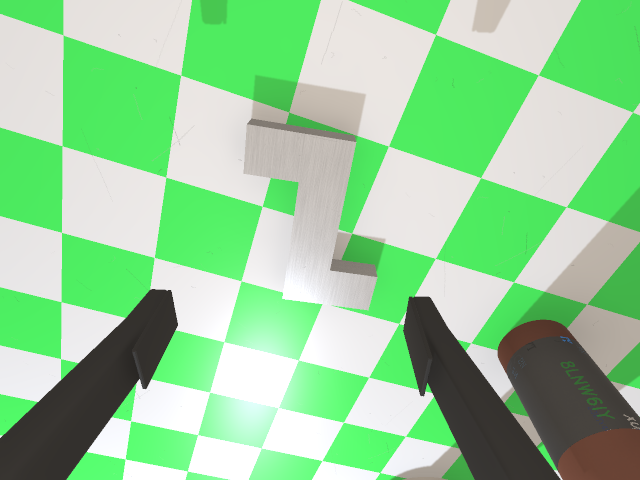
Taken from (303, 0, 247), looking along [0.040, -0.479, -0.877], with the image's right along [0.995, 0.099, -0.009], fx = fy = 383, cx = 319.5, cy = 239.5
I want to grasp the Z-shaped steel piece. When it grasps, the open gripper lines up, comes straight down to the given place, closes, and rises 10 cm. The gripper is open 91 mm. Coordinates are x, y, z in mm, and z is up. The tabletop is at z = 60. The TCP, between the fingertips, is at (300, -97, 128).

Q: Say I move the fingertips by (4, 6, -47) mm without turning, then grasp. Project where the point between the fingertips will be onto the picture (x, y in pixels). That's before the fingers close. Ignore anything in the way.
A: (307, 240)

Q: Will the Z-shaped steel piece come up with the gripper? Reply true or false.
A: false
